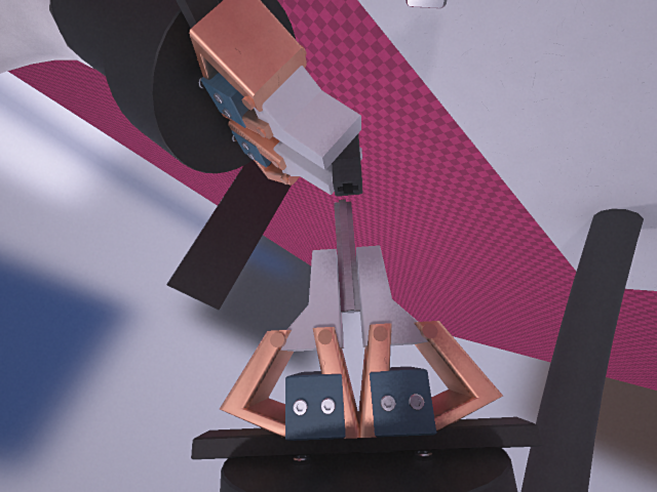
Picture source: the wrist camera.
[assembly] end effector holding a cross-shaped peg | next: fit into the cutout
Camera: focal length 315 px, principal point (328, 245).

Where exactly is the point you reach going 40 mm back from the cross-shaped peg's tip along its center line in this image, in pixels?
(349, 299)

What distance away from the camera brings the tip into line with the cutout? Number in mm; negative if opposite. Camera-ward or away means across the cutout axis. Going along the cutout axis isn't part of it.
-7

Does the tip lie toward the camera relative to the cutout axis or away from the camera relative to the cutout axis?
away

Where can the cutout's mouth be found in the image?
(348, 188)

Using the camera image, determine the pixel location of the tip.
(342, 203)

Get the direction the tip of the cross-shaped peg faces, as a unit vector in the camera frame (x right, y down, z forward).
[-0.05, -0.94, 0.34]

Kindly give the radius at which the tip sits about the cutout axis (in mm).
7 mm
